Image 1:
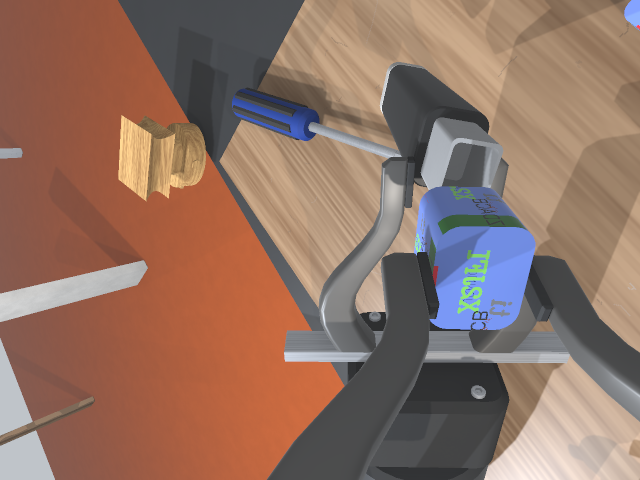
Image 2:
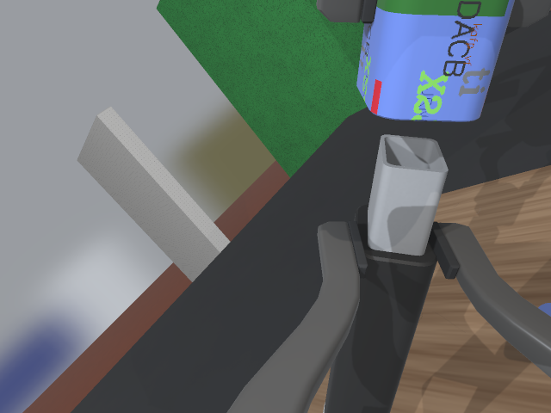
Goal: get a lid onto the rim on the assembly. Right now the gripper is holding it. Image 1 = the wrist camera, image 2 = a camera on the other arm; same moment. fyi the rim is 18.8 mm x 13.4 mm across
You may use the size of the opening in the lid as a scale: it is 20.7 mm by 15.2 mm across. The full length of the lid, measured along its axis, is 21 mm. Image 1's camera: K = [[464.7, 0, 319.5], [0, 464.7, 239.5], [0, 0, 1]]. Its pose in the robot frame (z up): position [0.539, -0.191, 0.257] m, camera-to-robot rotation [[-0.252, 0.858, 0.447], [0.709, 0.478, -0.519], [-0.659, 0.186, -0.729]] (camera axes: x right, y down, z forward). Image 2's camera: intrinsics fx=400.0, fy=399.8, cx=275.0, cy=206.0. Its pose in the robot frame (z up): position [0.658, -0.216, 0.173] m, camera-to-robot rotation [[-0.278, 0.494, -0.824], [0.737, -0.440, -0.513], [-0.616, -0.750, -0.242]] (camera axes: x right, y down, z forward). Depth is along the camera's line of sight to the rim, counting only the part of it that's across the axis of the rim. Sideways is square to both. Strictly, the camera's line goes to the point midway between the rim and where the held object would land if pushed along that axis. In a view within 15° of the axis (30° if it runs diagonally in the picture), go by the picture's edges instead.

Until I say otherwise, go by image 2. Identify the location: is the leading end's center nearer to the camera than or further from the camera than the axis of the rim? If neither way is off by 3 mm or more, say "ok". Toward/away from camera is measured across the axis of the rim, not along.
nearer
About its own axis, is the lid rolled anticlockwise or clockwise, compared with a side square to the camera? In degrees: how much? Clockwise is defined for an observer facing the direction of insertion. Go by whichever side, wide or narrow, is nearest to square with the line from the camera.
17° anticlockwise
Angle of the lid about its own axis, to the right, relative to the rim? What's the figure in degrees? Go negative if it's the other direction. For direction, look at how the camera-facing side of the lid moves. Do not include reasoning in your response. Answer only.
9
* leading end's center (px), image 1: [455, 233]
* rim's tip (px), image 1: [468, 176]
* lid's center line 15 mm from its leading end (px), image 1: [471, 265]
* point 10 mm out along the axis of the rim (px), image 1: [478, 190]
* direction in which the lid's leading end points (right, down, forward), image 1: [0.03, -0.46, 0.89]
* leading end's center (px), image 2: [411, 99]
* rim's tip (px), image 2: [411, 151]
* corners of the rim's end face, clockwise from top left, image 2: [380, 133], [436, 139], [449, 173], [383, 166]
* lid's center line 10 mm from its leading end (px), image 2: [423, 43]
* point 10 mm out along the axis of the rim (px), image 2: [421, 108]
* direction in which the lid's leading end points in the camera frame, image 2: [-0.02, 0.85, 0.53]
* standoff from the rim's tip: 15 mm
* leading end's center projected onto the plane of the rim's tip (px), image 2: [397, 169]
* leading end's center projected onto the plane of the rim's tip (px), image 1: [442, 209]
